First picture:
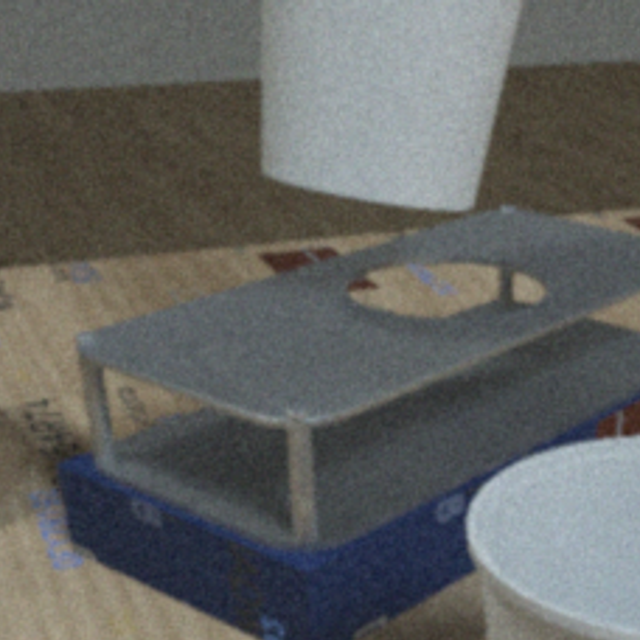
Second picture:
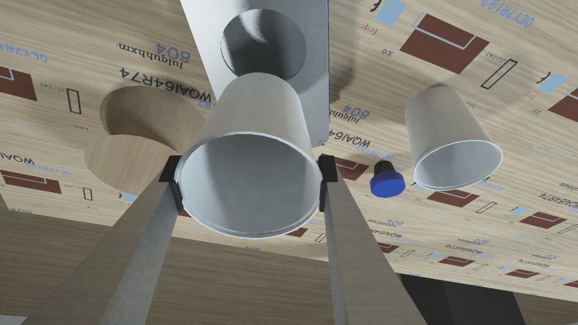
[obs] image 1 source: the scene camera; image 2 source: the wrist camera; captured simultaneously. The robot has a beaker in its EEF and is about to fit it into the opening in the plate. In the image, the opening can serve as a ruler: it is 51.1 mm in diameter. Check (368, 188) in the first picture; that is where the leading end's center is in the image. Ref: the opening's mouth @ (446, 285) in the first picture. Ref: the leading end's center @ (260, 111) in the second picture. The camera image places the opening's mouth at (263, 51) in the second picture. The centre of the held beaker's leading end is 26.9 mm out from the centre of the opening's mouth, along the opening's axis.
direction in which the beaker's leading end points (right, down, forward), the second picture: [0.00, -0.64, 0.77]
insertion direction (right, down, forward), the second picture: [0.00, -0.78, 0.62]
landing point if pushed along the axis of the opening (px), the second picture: (262, 82)
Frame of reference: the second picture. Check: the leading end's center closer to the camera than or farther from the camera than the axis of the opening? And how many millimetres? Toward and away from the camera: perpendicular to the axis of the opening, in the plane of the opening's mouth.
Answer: 23 mm farther
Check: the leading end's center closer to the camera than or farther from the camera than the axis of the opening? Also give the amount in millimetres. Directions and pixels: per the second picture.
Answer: 23 mm farther
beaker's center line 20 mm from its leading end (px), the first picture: (379, 97)
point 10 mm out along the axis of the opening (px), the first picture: (446, 245)
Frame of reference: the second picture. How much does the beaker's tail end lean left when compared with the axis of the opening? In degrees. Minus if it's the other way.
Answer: 1
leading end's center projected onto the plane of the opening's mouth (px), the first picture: (373, 302)
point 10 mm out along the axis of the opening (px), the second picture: (262, 61)
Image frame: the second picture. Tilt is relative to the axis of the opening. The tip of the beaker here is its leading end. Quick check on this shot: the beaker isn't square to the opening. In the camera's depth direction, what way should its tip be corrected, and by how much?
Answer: Toward the camera, 12°
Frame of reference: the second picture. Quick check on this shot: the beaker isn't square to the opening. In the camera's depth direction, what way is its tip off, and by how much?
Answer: Away from the camera, 12°
